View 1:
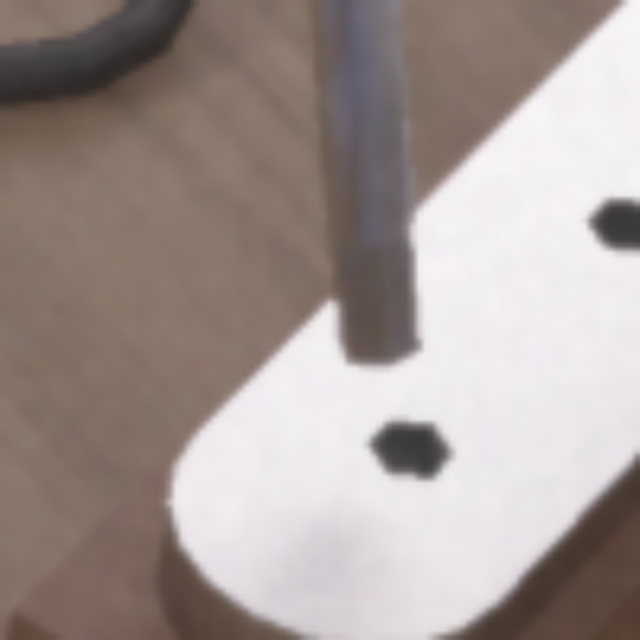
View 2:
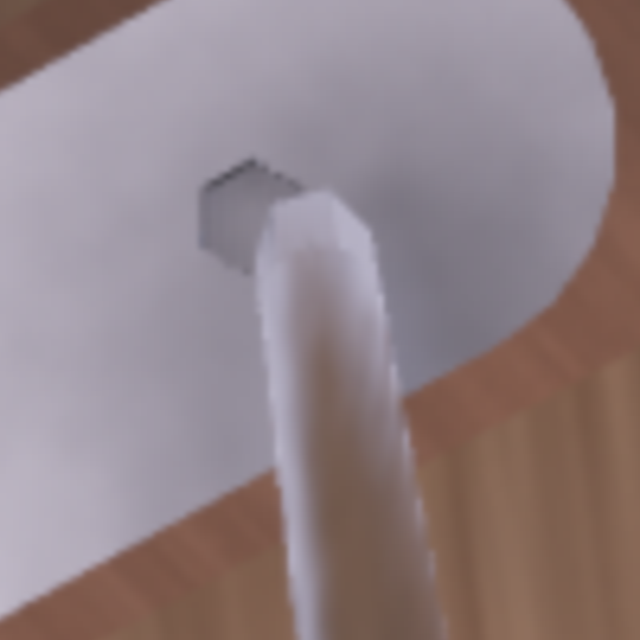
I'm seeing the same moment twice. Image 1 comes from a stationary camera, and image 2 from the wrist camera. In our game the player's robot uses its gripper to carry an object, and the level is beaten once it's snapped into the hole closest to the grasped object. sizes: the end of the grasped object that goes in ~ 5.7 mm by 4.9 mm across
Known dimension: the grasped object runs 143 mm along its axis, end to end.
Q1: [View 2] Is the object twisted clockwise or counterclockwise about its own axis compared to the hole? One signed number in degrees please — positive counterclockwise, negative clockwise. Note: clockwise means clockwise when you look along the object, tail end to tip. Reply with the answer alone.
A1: -14
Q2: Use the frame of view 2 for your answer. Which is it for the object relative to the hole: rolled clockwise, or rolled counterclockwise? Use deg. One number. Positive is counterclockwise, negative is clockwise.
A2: -14
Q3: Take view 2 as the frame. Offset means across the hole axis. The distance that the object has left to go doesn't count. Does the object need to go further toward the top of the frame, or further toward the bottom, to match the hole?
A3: Further toward the top
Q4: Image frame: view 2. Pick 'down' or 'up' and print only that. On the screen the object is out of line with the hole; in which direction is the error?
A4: down
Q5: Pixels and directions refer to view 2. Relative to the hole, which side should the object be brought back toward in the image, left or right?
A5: Left
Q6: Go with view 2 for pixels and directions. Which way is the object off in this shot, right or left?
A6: It's off to the right.
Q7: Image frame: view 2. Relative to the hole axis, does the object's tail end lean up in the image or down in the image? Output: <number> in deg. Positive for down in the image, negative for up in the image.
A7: 18
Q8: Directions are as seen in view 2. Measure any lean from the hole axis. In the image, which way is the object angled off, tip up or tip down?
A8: Tip up
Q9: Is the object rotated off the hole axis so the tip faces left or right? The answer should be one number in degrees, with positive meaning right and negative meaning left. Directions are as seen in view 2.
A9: -4
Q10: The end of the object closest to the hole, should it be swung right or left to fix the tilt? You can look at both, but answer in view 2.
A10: It should be swung right.
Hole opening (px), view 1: (410, 449)
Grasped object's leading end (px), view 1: (379, 350)
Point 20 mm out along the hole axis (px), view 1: (459, 246)
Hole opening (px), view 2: (251, 217)
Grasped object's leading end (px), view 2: (312, 241)
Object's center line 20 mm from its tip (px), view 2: (332, 373)
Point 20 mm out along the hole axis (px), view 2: (239, 205)
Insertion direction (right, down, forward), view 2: [0.10, -0.10, 0.99]
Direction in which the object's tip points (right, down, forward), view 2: [0.03, -0.41, 0.91]
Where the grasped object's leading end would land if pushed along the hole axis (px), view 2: (315, 245)
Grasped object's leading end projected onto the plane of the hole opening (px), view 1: (357, 447)
